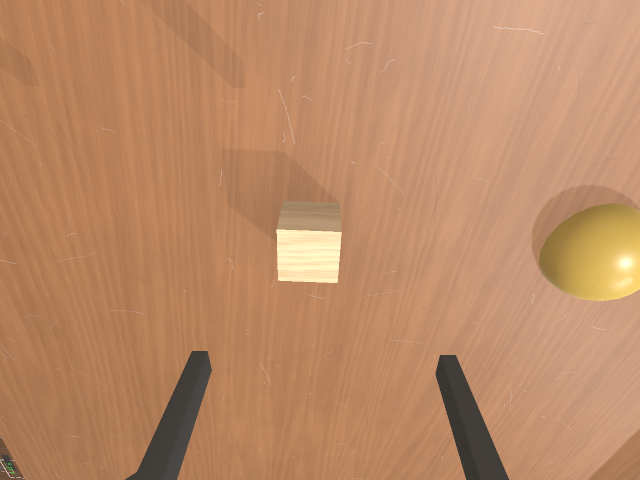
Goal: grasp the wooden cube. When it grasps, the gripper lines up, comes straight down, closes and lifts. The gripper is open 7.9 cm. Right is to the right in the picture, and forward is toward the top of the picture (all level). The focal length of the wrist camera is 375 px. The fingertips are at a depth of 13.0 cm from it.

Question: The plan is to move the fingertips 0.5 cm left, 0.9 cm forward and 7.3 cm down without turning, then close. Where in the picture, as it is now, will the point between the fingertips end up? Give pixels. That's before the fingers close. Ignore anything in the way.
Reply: (315, 232)

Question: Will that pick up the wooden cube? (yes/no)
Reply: yes

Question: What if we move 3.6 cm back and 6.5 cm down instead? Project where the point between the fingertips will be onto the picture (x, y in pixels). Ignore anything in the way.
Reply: (324, 310)

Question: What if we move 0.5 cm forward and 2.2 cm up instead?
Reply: (322, 414)

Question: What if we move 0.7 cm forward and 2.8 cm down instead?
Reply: (324, 294)

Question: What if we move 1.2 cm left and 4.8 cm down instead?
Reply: (298, 277)

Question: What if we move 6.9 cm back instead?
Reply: (322, 467)

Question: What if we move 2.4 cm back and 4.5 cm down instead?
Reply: (323, 320)

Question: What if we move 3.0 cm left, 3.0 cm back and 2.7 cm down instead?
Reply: (257, 357)
